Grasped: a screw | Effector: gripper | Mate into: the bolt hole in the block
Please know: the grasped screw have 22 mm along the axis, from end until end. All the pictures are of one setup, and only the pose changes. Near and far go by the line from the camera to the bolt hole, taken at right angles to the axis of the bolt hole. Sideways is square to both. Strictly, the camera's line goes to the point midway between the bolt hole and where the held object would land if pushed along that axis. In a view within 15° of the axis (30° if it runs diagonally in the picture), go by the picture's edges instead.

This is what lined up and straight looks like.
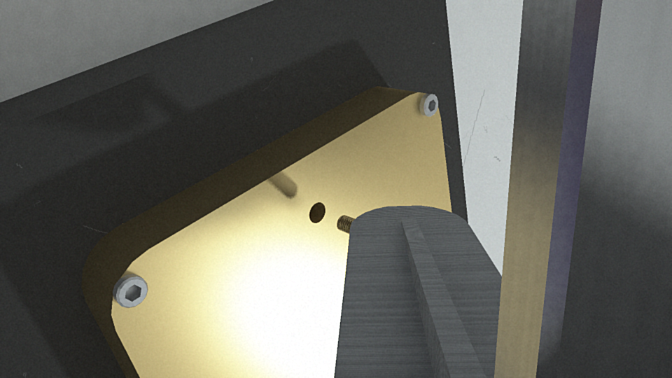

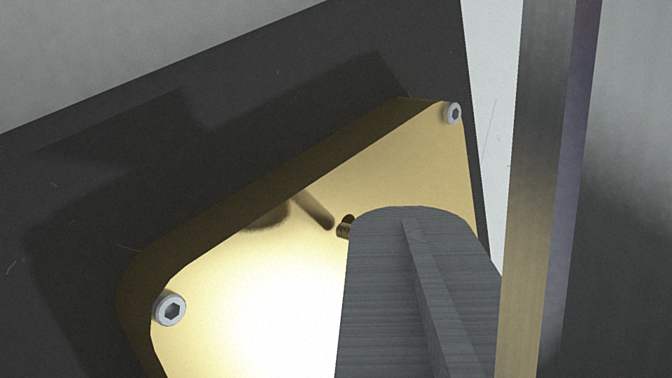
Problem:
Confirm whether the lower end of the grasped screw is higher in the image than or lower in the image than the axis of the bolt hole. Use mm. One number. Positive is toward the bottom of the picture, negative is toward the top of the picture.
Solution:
1.8

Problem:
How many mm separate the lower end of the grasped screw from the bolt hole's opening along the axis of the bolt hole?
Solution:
2.0 mm

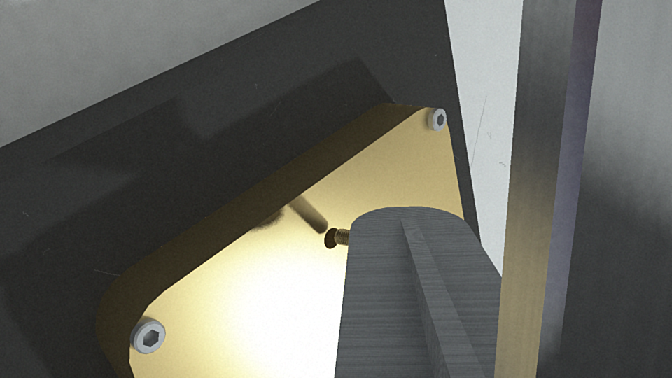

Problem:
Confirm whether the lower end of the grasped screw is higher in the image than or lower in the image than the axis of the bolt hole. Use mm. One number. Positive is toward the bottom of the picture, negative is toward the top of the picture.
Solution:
-1.0

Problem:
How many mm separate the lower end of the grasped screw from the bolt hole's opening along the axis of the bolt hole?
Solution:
2.9 mm

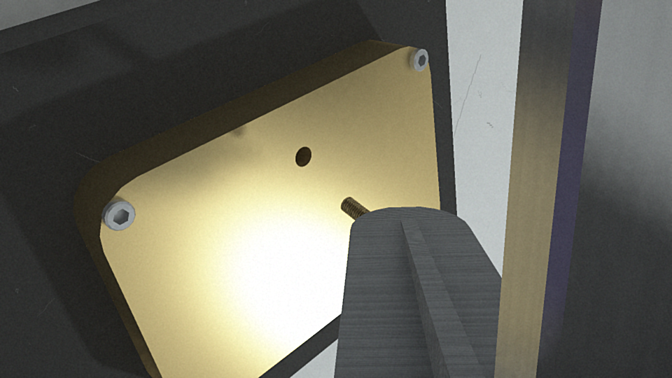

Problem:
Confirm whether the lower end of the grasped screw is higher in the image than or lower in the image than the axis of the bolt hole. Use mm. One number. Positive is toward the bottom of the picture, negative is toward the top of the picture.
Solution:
6.3

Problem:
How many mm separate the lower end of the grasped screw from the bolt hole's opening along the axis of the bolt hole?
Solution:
19.1 mm

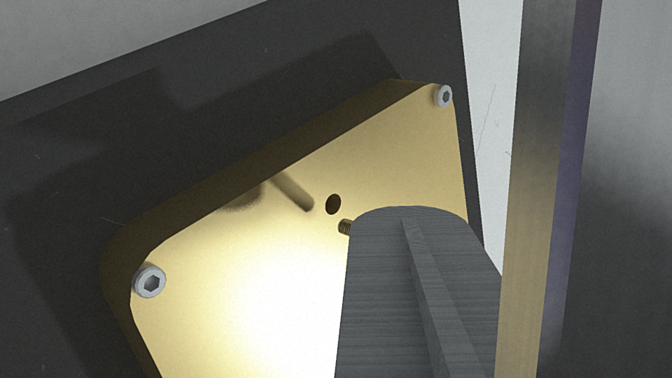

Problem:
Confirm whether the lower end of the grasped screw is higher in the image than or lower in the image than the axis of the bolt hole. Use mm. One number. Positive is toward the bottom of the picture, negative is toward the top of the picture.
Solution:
4.1

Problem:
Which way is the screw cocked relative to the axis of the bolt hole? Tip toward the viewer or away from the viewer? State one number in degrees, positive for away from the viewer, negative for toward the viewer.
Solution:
2

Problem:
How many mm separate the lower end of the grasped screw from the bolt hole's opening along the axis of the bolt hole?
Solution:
6.1 mm

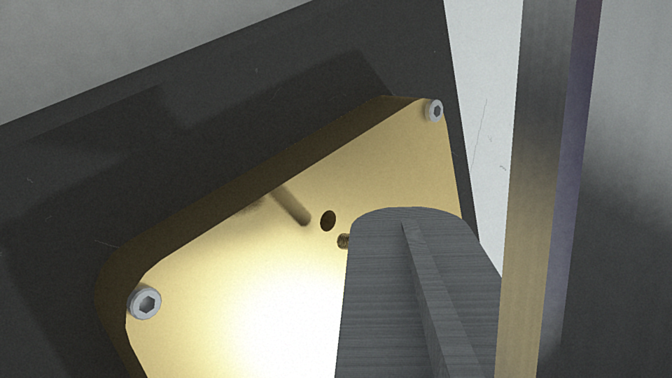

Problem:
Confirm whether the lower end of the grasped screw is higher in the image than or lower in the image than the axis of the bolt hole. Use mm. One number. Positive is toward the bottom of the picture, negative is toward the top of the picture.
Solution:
3.6

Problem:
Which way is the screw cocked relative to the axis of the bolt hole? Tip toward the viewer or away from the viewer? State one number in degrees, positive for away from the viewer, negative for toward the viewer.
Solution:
3

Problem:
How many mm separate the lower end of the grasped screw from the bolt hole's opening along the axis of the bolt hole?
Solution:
6.4 mm

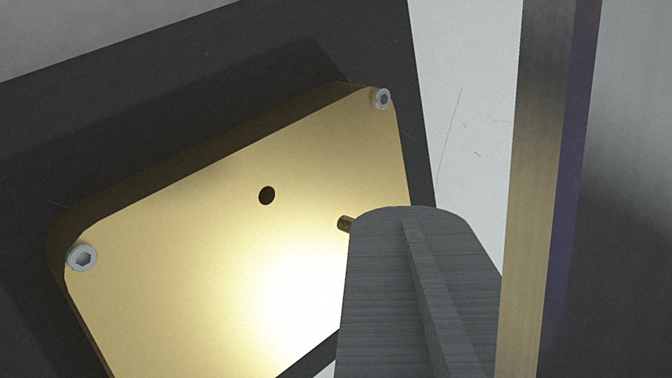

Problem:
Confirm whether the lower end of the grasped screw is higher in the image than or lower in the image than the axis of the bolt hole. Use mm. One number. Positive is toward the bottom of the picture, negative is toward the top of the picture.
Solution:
-1.6

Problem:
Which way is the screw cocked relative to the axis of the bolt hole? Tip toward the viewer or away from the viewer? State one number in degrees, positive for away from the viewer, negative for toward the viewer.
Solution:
-3

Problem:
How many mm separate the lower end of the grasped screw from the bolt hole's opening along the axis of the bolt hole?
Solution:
28.1 mm
